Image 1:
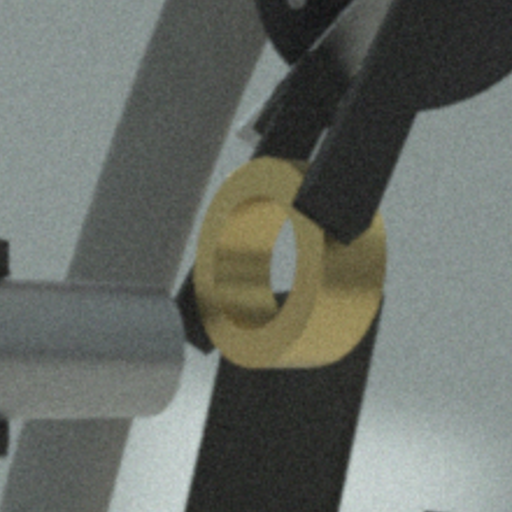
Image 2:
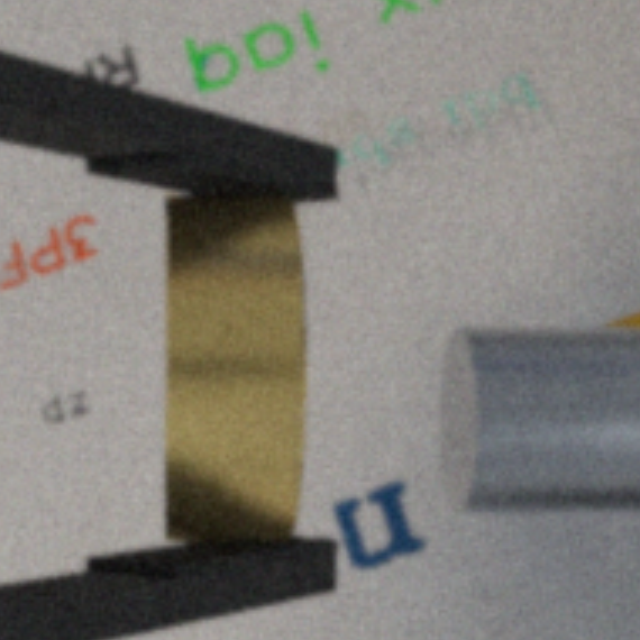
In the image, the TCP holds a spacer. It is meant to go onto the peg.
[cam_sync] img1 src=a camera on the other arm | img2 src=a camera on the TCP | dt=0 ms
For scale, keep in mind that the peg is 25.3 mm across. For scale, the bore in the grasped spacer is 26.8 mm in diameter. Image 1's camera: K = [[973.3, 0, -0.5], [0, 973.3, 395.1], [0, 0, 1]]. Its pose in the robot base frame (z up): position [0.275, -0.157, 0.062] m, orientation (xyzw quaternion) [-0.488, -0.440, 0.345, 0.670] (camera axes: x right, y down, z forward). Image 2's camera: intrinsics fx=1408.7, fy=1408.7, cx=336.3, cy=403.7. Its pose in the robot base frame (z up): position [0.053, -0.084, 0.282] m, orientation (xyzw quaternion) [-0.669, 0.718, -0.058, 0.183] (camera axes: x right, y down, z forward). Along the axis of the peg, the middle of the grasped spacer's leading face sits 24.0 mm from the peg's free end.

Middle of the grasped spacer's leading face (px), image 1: [252, 263]
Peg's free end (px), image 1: [148, 350]
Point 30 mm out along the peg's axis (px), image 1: [277, 352]
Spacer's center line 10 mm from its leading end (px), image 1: [292, 265]
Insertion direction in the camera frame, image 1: [-0.93, 0.01, -0.38]
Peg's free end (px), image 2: [456, 420]
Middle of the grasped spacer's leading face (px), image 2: [289, 369]
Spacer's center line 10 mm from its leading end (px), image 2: [206, 368]
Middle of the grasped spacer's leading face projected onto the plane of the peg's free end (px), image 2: [483, 370]
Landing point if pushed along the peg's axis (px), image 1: [147, 258]
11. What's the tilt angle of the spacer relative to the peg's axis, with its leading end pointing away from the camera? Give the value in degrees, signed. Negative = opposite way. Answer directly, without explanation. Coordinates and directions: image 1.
0
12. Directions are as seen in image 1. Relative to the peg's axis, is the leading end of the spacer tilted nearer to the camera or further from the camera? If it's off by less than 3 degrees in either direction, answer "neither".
neither
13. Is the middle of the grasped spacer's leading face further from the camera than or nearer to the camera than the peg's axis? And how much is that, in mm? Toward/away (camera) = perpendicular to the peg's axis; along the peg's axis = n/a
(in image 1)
2.0 mm further
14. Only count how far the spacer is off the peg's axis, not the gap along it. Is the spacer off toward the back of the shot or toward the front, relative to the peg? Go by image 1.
Toward the back
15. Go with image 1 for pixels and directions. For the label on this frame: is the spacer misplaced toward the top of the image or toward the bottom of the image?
Top
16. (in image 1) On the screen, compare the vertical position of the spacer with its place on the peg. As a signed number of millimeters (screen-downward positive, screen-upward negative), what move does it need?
+17.5 mm
